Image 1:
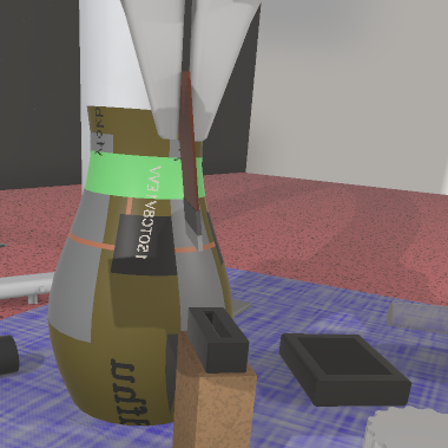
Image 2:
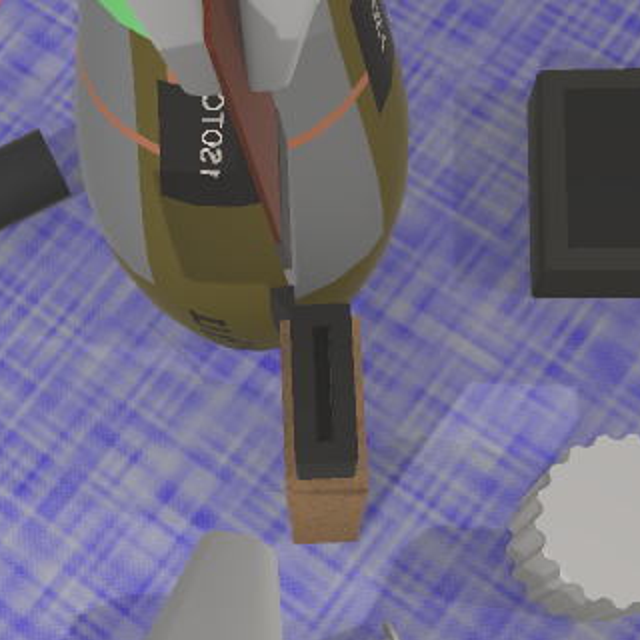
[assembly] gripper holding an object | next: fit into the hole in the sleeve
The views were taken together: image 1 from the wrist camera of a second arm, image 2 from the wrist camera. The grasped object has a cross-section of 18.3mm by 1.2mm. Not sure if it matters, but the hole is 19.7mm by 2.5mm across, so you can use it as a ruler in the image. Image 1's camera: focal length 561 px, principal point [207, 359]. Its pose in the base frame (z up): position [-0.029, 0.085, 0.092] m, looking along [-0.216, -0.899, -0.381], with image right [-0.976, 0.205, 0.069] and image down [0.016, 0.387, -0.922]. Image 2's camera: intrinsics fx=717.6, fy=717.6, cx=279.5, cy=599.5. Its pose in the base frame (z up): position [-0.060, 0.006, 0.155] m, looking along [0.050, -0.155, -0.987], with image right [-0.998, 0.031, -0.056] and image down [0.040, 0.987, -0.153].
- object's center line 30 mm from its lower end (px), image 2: [235, 42]
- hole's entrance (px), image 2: [323, 382]
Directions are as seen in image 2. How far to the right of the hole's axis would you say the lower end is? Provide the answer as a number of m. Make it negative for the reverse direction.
-0.004
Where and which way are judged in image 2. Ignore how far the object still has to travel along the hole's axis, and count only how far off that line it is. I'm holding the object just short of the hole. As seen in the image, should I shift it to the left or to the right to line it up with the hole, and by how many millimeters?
To the right, 4 mm
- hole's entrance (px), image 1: [216, 323]
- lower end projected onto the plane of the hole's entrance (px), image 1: [190, 304]
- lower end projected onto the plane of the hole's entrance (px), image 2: [294, 294]
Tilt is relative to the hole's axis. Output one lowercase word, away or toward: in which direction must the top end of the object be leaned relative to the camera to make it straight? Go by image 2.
away
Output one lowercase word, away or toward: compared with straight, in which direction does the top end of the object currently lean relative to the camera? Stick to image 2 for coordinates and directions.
toward
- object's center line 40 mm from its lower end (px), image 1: [181, 73]
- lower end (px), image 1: [194, 241]
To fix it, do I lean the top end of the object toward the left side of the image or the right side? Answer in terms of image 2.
Right side
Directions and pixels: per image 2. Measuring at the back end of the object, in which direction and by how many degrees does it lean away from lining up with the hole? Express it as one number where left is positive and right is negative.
+8°
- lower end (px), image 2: [290, 222]
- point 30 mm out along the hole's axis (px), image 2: [324, 268]
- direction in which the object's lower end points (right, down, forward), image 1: [0.06, 0.89, 0.46]
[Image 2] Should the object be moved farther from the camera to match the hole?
No
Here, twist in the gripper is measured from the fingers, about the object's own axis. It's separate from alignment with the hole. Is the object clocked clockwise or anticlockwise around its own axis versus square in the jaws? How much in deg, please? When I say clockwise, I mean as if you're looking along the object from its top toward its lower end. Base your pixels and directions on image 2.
0 deg
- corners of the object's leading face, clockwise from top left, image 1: [185, 233], [190, 233], [203, 251], [198, 251]
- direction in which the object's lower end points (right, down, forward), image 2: [0.20, 0.09, 0.98]
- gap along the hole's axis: 0.017 m
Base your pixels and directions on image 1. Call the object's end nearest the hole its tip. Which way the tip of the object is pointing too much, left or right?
It points too much to the right.
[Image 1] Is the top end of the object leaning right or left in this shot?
Left.
